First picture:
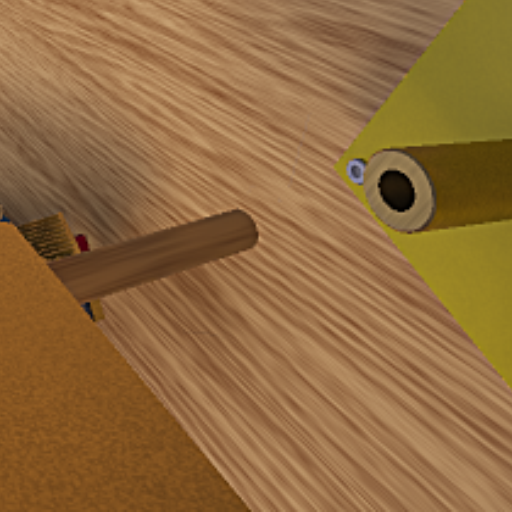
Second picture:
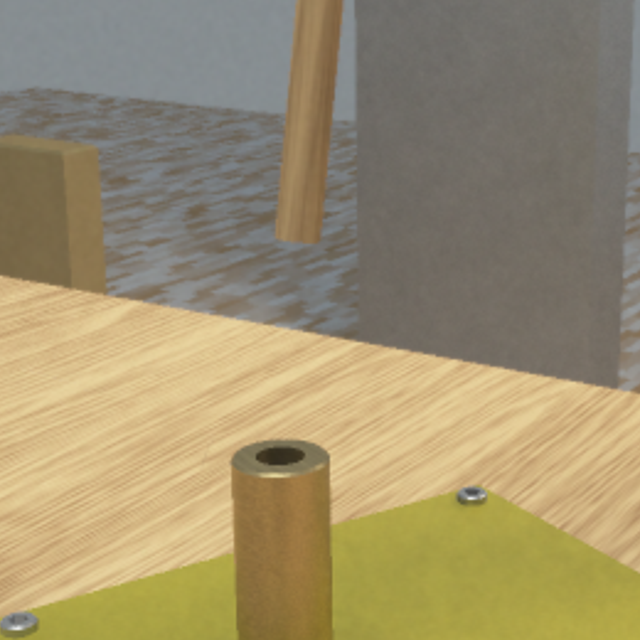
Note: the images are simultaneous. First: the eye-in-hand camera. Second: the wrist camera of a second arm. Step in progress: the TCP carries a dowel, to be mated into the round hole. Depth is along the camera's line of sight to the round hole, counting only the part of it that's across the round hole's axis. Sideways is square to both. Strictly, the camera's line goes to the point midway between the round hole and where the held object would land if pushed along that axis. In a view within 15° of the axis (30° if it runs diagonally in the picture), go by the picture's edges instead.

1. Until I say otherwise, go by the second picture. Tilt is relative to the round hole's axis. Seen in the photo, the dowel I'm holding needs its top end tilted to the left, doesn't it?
Yes

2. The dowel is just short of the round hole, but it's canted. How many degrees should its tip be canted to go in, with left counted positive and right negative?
-7°

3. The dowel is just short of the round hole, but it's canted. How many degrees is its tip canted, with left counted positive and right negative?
+7°

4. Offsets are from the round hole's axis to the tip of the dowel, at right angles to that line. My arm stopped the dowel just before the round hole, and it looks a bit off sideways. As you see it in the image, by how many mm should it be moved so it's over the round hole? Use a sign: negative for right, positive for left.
+2.9 mm

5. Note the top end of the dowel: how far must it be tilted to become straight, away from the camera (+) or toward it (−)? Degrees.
-6°

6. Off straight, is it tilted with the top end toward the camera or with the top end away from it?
Top away

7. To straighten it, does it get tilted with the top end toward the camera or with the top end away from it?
Top toward

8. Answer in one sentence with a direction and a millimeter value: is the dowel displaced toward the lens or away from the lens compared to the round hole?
It is displaced 3.0 mm toward the lens.
